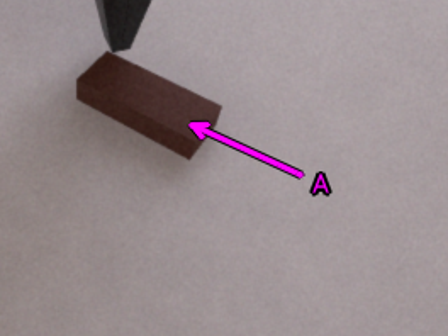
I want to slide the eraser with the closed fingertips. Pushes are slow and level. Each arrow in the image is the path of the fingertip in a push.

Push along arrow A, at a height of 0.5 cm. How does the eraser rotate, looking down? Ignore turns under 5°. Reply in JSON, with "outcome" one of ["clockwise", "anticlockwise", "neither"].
{"outcome": "neither"}
